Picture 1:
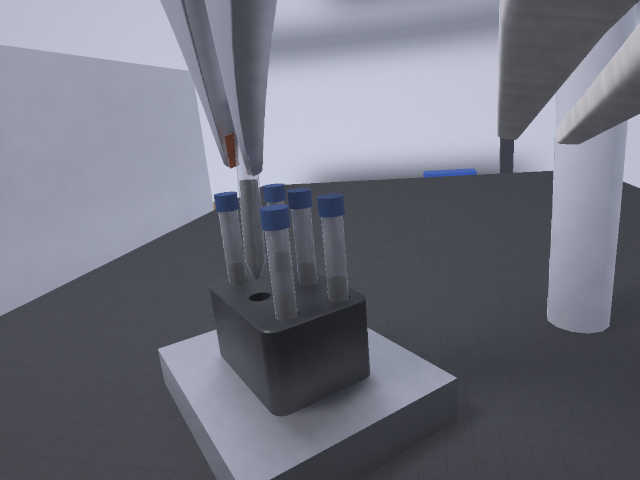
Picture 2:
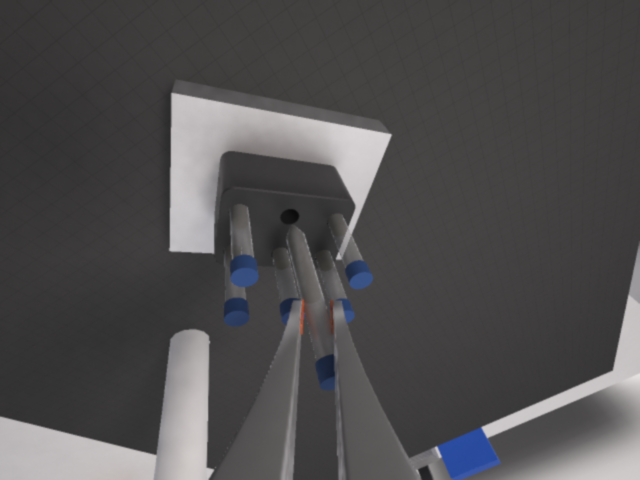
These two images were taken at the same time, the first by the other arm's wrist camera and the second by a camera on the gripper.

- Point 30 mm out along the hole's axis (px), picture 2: (297, 246)
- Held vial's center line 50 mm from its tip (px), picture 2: (309, 286)
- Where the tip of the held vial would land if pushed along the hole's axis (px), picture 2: (289, 216)
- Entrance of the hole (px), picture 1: (259, 296)
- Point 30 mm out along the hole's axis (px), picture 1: (253, 247)

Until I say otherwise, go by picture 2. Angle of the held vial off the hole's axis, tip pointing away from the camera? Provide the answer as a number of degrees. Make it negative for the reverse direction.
-4.1
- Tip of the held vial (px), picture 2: (292, 226)
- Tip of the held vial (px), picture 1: (257, 279)
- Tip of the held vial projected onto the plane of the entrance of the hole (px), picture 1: (259, 296)
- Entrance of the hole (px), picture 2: (289, 216)
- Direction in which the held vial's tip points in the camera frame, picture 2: [-0.24, -0.69, 0.69]

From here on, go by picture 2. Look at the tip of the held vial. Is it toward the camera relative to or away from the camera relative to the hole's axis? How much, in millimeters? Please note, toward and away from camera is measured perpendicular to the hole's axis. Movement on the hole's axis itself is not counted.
Toward, 0.3 mm
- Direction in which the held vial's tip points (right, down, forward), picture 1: [0.05, 0.98, 0.21]

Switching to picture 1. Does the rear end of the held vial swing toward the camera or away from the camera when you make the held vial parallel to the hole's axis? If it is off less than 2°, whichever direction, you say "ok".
Toward

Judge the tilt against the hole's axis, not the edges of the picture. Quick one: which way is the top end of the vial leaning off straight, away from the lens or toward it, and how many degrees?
Away from the lens, 3.2°
